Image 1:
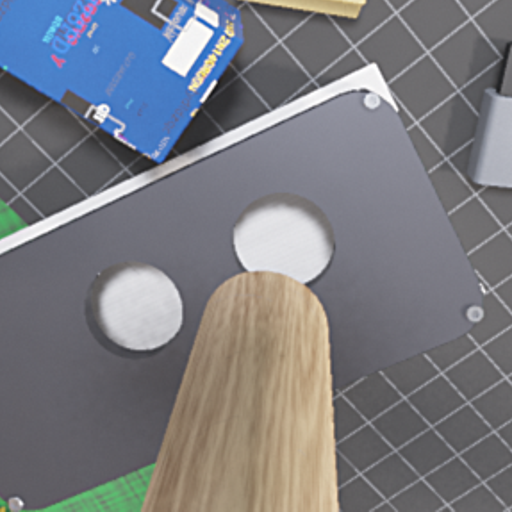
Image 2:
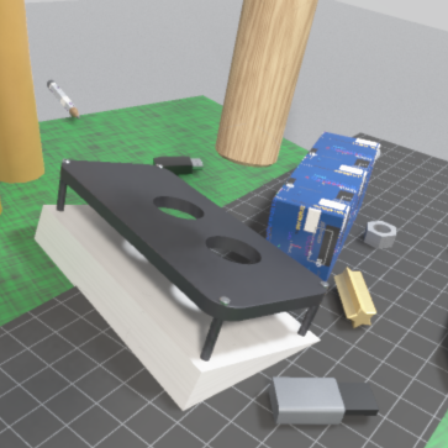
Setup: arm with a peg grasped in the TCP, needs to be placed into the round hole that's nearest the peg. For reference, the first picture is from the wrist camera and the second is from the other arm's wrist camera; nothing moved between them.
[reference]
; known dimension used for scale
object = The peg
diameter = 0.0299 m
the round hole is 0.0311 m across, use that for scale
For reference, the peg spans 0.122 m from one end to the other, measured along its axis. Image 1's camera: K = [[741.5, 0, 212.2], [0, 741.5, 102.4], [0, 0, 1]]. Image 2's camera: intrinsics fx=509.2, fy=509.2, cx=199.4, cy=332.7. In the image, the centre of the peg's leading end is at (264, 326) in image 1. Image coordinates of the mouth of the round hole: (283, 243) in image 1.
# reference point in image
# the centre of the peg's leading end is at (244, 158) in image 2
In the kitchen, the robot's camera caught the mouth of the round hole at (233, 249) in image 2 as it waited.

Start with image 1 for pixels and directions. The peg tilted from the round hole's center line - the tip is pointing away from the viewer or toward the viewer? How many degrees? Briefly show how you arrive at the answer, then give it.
Tip at (264, 326)
50 mm back along its center line: (248, 455)
If it were straight, that would be at (249, 431)
The difference has a component of 25.0 px away from the viewer
At about 5.5 px/mm, that's 25.0 / 5.5 = 4.5 mm
Its rear end leans asin(4.5 / 50) = 5° that way, so its tip points toward the viewer
Answer: Toward, 5 degrees
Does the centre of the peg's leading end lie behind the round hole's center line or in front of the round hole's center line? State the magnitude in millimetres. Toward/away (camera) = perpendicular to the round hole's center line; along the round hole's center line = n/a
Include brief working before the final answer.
Image 1: tip at (264, 326), round hole at (283, 243)
Image 2: tip at (244, 158), round hole at (233, 249)
Let g be the gap along the axis, d the offset away from image 1's camera, and s the offset to the right in image 1
s ≈ -1.9 mm
In image 1 it looks 20.0 mm out along the axis: 0.25 g + 0.97 d + 0.02 s = 20.0
In image 2 it looks 42.6 mm out along the axis: 0.93 g - 0.1 d - 0.37 s = 42.6
Solving: g = 46.0 mm, d = 8.8 mm
Answer: Behind, 8.8 mm
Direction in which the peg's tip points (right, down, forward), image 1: [0.13, -0.16, 0.98]
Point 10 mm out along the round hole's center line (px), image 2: (239, 232)
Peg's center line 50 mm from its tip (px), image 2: (271, 39)
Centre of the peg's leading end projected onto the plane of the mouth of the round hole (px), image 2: (217, 244)
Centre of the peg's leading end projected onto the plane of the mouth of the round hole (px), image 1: (273, 270)
